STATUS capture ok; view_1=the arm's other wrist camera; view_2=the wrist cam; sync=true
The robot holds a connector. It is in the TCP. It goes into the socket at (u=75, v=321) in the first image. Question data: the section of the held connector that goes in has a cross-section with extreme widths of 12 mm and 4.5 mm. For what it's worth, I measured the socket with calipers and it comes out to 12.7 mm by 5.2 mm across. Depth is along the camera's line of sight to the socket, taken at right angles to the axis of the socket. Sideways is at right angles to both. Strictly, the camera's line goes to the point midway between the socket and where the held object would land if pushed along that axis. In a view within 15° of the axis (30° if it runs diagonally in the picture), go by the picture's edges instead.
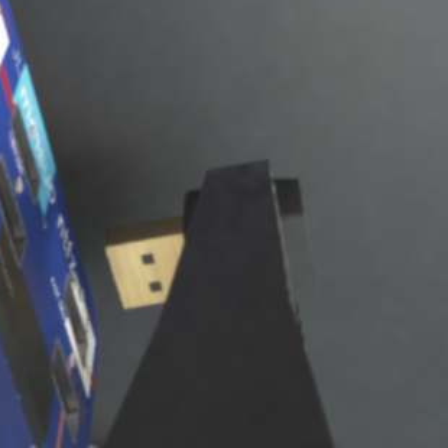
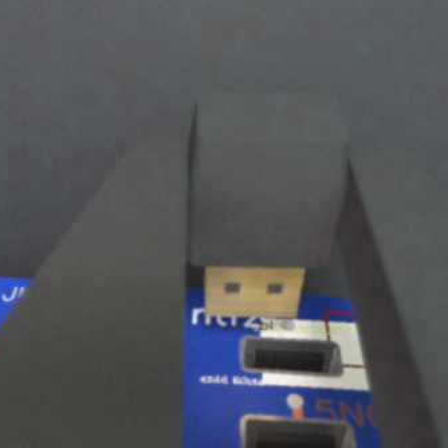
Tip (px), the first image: (115, 268)
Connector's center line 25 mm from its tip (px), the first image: (279, 240)
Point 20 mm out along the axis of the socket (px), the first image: (206, 295)
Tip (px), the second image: (249, 304)
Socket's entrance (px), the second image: (290, 356)
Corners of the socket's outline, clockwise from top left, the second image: (243, 338), (334, 344), (339, 374), (244, 368)
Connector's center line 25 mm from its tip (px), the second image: (265, 151)
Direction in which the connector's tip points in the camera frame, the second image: [0.00, 0.75, 0.66]
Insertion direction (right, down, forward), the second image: [-0.01, 0.78, 0.62]
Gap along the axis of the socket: 7.3 mm
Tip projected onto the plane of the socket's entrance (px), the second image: (245, 340)
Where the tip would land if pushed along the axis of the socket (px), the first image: (67, 278)
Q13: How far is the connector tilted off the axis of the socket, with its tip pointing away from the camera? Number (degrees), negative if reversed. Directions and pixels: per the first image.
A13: +2
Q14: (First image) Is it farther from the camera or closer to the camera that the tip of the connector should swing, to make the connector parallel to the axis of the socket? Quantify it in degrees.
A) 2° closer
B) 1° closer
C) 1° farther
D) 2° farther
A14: A
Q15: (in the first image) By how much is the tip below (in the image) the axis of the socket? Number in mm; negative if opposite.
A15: -6.2
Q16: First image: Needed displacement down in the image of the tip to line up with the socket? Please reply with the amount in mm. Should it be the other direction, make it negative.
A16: +6.2
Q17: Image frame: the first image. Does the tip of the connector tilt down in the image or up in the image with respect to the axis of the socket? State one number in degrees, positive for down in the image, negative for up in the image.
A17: -1
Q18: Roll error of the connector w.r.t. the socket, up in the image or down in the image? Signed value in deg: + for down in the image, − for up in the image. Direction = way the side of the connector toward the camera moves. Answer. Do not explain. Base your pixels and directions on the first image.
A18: +2
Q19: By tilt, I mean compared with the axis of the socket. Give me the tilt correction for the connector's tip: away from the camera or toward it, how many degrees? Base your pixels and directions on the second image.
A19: Toward the camera, 3°
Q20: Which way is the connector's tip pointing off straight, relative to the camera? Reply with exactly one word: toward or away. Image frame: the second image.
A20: away
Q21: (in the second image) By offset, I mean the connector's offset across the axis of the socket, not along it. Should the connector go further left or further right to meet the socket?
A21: right
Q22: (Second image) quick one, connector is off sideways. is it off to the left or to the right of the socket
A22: to the left
